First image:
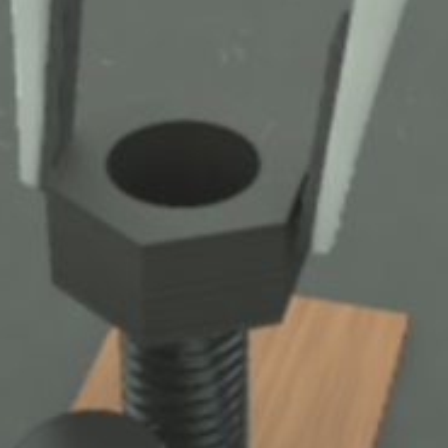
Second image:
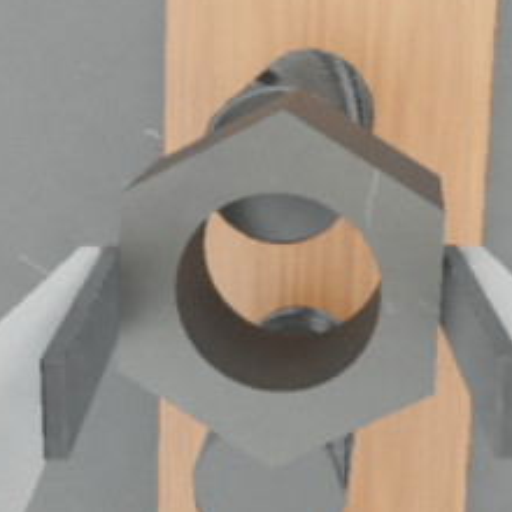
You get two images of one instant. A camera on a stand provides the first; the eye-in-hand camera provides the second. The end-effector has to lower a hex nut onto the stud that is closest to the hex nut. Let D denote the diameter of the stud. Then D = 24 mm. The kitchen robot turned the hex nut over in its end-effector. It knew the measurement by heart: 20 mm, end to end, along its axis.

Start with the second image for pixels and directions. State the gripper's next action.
Move the hex nut 3 mm left and 10 mm up in the image. Then slide it straight on.
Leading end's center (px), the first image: (184, 263)
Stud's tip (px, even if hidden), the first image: (182, 261)
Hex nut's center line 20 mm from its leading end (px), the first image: (183, 164)
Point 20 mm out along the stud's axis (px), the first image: (180, 166)
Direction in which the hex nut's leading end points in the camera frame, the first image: [-0.02, 0.82, 0.57]
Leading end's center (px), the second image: (294, 247)
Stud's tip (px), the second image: (278, 167)
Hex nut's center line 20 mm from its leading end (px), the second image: (277, 292)
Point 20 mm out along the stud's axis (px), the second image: (259, 199)
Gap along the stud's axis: 7 mm
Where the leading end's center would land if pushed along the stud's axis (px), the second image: (299, 233)
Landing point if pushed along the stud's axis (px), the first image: (185, 298)
